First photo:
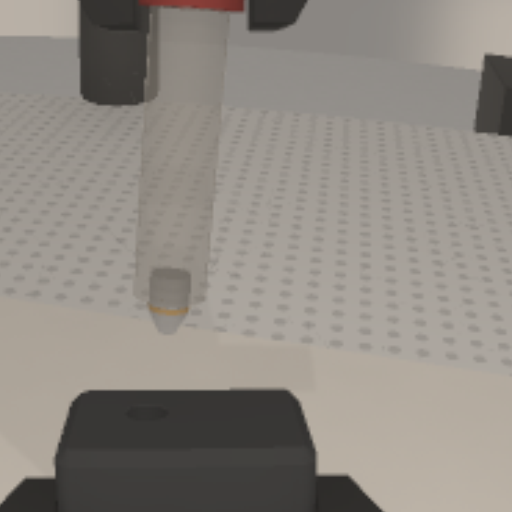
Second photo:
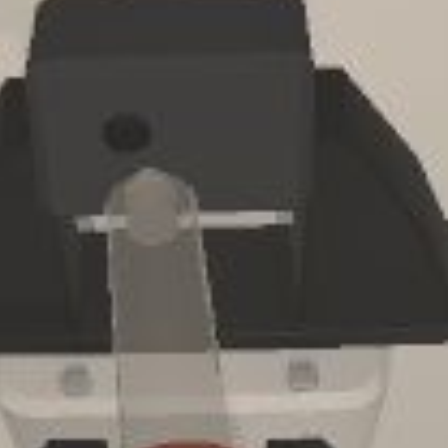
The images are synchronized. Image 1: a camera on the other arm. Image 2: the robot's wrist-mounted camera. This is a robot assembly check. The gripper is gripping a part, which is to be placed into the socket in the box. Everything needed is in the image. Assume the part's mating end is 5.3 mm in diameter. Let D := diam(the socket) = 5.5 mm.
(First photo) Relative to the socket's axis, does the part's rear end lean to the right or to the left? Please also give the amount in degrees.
4.7 degrees right

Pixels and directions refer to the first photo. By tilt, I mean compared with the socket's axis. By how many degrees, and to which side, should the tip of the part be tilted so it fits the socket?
4.7° to the right
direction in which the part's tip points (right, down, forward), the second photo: [-0.08, -0.63, 0.78]

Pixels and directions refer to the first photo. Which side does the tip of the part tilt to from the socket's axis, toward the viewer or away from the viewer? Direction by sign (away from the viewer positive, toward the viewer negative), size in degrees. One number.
2.3

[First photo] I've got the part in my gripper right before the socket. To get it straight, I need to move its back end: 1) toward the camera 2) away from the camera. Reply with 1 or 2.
2
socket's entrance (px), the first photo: (146, 412)
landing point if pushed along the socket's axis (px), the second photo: (150, 119)

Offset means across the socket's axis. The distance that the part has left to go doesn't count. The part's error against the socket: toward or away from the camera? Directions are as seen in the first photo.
Away

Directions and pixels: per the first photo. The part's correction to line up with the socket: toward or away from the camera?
Toward
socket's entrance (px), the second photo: (126, 134)
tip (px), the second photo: (148, 176)
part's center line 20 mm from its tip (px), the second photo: (161, 310)
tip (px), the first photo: (166, 331)
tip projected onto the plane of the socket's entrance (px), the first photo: (168, 406)
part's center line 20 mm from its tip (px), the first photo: (177, 180)
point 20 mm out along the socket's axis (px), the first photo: (143, 265)
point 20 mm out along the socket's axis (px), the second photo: (119, 250)

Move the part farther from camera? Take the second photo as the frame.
Yes

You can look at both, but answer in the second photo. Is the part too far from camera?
No
